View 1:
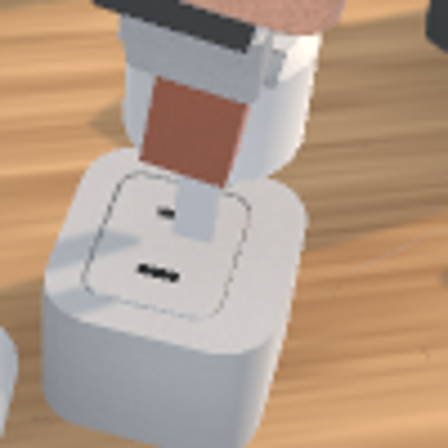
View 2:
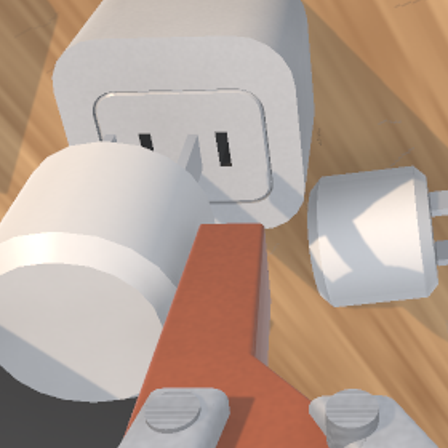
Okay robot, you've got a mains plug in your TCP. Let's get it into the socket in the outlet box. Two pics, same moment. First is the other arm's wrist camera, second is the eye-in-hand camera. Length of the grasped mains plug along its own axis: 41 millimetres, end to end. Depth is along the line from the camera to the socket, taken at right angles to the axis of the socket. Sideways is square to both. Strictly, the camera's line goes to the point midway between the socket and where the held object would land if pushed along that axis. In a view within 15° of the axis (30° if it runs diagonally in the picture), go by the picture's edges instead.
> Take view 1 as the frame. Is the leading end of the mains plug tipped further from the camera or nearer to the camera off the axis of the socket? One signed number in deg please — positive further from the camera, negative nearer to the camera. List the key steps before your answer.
If it were straight, the mains plug would be seen about 43° from end-on
It's seen about 43° from end-on
Its rear end leans 43 - 43 = 0°
Answer: 0
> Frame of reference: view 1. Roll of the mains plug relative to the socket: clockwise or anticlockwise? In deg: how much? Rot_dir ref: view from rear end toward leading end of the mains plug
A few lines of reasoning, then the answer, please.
Across its leading end, its midline runs from (184, 203) to (222, 213)
Matched to the socket, that would run from (184, 203) to (222, 212)
So it's rolled about 1° clockwise
Answer: 1 degree clockwise
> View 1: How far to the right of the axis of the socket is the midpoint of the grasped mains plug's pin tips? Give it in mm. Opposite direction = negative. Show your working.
Leading end at (203, 208), socket at (168, 244)
Gap along the axis ≈ 7.3 mm
Pushed straight in, it lands at (199, 238)
Its miss has a component of 30.5 px to the right
Scale that way ≈ 6.25 px/mm
Offset = 30.5 / 6.25 = 4.9 mm
Answer: +4.9
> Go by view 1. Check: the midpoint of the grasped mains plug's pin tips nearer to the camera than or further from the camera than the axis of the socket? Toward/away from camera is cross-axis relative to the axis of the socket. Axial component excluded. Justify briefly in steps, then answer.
View 1: leading end at (203, 208), socket at (168, 244)
View 2: leading end at (155, 150), socket at (185, 150)
Let g be the gap along the axis, d the offset away from view 1's camera, and s the offset to the right in view 1
s ≈ 4.9 mm
In view 1 it looks 6.1 mm out along the axis: 0.66 g + 0.75 d - 0.01 s = 6.1
In view 2 it looks -4.3 mm across the axis (right is positive): -0.81 d - 0.58 s = -4.3
Solving: g = 7.3 mm, d = 1.8 mm
Answer: further
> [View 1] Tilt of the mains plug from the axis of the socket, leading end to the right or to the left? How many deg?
0 degrees
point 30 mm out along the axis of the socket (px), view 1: (182, 109)
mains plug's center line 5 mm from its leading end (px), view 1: (206, 186)
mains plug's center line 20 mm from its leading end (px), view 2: (122, 227)
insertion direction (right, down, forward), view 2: [-0.01, -0.57, 0.82]
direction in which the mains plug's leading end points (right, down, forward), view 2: [-0.01, -0.57, 0.82]
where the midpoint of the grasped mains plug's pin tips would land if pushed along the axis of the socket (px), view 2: (165, 127)
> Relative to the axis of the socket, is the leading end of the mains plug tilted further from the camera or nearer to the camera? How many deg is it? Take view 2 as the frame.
0 degrees
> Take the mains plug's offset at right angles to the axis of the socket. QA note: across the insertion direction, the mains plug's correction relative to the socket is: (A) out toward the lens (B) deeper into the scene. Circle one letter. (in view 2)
B
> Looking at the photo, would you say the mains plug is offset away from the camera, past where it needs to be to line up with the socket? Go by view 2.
No
